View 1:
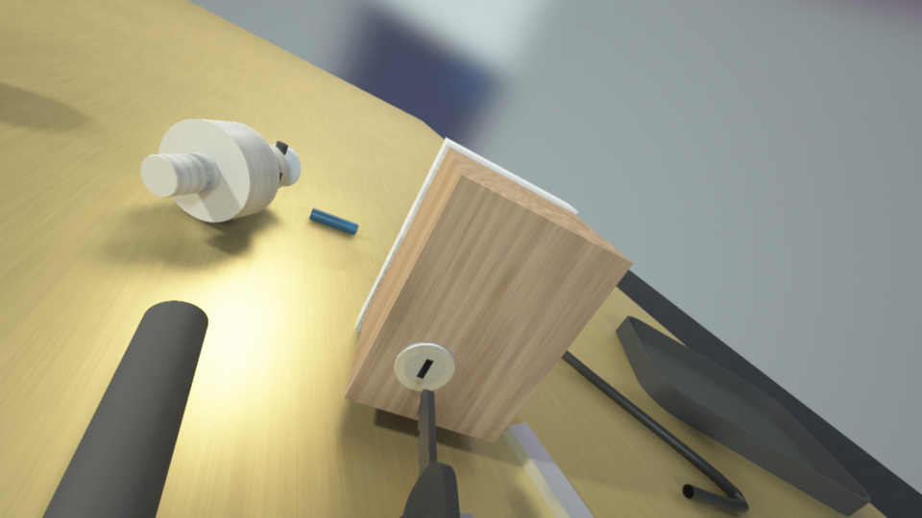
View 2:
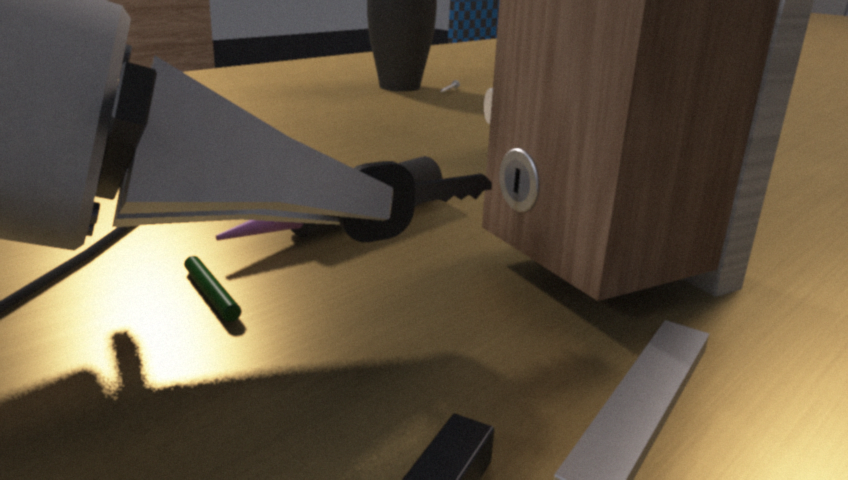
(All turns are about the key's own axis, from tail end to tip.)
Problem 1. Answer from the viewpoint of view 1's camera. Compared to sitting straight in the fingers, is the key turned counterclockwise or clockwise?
Clockwise
